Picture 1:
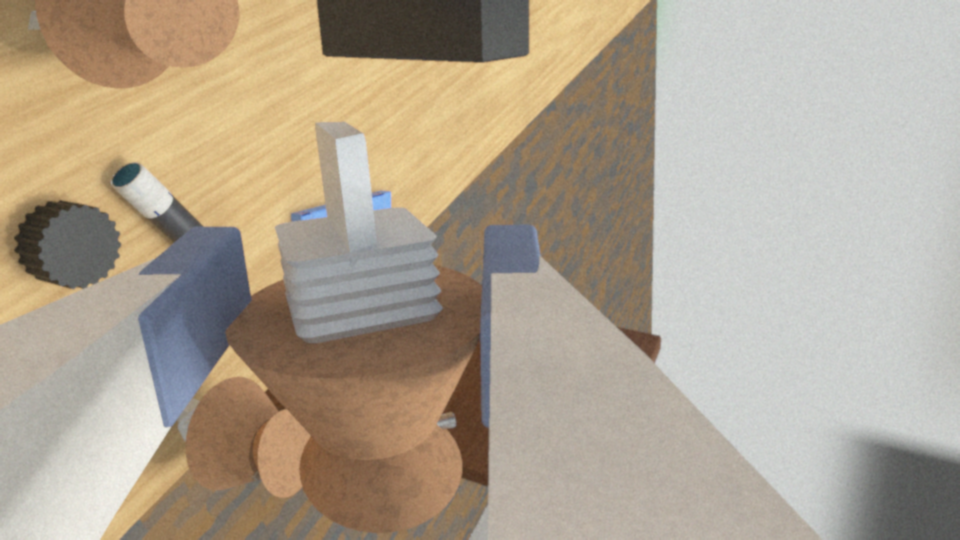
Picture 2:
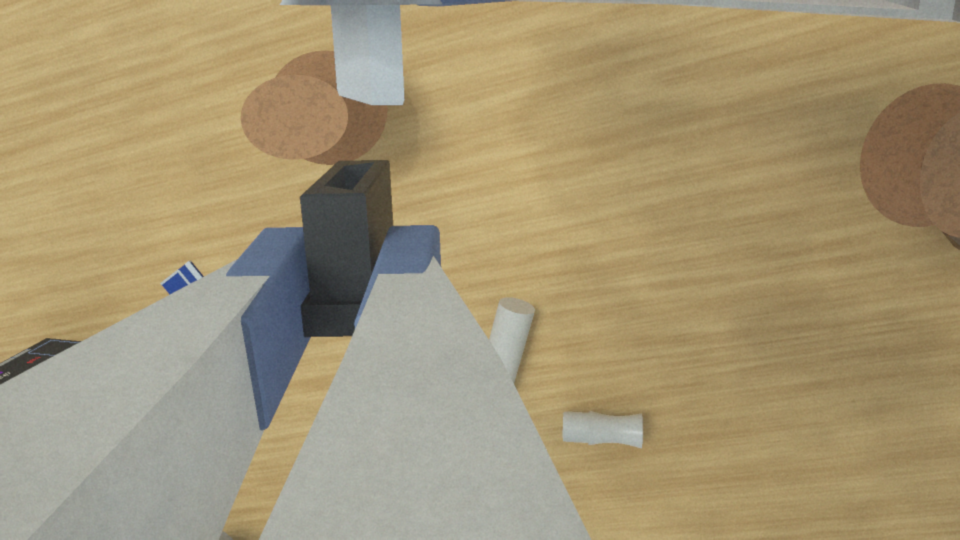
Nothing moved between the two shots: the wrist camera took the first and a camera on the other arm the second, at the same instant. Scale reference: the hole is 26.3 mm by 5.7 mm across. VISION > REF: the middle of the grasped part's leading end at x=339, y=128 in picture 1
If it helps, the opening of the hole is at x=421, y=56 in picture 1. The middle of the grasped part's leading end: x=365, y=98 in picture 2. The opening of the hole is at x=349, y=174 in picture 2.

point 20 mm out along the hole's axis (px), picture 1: x=428, y=185
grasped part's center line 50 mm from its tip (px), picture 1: x=370, y=384
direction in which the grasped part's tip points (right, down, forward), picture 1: [-0.05, -0.94, -0.34]
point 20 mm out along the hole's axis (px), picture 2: x=340, y=64
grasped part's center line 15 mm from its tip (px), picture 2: x=360, y=22
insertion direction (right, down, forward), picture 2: [0.02, 0.94, 0.33]
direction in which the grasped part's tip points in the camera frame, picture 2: [0.00, 0.93, 0.37]
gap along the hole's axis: 12 mm
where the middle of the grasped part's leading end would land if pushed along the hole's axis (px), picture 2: x=370, y=157
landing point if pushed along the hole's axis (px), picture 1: x=331, y=54
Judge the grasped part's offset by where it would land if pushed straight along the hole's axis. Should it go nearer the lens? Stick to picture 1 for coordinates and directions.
Yes
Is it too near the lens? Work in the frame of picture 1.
No
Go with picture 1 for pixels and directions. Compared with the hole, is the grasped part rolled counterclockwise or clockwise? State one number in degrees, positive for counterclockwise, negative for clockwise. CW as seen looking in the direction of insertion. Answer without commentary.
32
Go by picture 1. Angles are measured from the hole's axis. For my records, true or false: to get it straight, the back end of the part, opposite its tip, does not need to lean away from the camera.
False
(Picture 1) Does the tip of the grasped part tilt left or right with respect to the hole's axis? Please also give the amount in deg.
left, 1 deg
